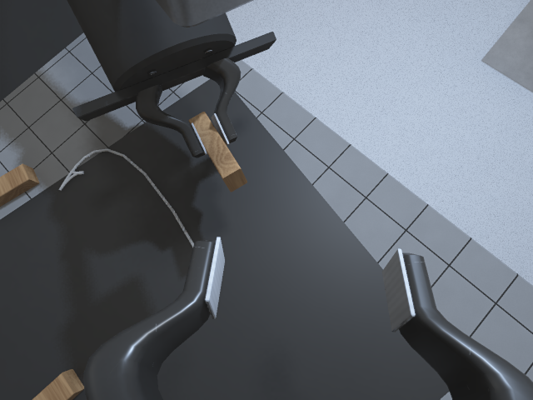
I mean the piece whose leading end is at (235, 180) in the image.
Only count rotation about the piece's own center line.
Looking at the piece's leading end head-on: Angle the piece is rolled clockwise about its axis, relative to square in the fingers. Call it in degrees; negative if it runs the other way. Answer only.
-9

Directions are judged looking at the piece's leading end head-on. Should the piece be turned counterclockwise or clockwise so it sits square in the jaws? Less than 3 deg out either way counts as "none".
clockwise

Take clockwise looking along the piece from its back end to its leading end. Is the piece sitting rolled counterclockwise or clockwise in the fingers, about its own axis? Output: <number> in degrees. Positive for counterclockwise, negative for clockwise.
-9
